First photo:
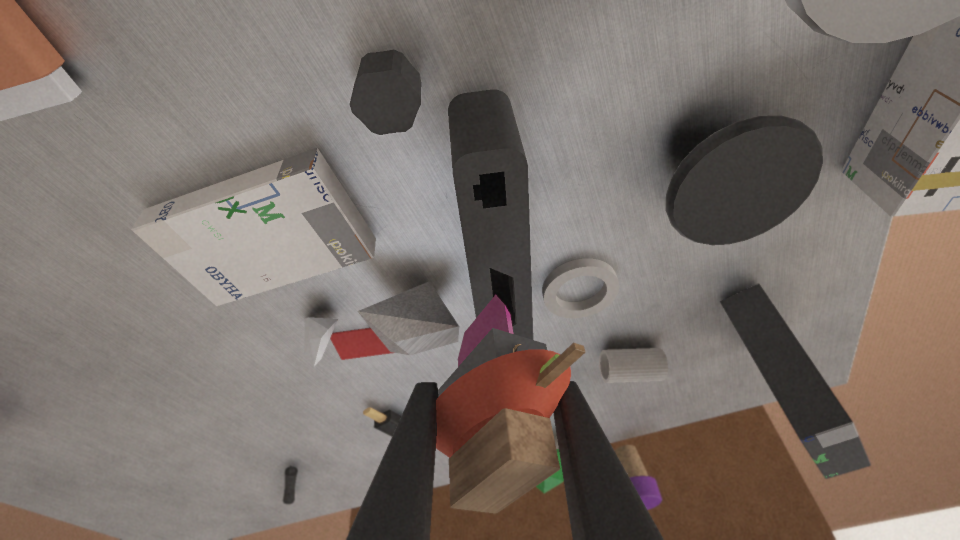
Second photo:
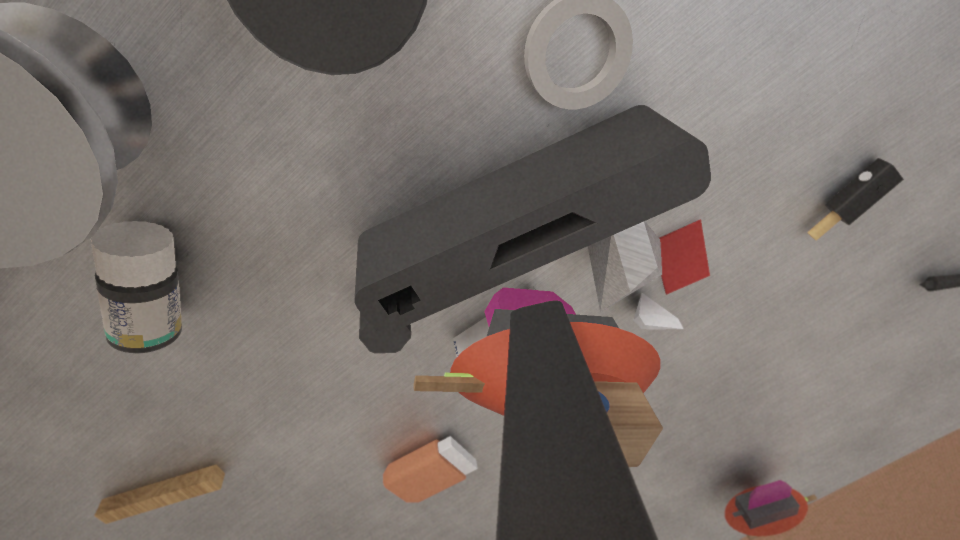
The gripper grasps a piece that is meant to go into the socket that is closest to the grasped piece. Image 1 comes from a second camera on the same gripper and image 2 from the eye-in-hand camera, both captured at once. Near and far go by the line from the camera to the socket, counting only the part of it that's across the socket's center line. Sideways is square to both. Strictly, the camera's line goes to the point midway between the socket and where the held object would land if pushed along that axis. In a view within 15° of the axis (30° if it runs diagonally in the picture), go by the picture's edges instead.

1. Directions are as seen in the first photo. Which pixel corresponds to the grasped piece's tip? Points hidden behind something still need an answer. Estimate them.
[483, 315]

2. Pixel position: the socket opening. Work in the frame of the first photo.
[504, 303]

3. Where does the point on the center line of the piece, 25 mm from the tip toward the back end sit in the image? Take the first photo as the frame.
[490, 379]

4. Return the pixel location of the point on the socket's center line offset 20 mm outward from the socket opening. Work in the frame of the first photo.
[510, 347]

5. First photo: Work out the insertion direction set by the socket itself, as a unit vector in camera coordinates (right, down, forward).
[-0.08, -0.70, 0.71]

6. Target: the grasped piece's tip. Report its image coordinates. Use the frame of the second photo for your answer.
[527, 293]

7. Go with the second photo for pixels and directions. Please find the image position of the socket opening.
[539, 238]

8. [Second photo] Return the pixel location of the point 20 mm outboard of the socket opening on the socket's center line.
[557, 273]

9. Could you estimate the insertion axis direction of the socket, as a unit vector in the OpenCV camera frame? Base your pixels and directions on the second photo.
[-0.17, -0.56, 0.81]

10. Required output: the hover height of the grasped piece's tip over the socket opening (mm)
13

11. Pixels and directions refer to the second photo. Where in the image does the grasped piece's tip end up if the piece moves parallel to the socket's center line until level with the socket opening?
[517, 269]

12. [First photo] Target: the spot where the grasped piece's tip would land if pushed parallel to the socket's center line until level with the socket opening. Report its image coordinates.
[479, 286]

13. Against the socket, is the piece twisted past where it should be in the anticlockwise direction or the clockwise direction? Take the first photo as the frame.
clockwise

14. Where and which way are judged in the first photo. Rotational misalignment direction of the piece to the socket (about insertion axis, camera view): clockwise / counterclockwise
clockwise

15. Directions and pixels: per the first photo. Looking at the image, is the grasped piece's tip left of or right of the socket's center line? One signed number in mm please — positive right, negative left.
-8

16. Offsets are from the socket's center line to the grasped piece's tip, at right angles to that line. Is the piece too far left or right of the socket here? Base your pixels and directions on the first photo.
left

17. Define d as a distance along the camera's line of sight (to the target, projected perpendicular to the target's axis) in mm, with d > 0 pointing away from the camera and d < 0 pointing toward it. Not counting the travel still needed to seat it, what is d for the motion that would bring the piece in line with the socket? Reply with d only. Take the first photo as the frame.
11
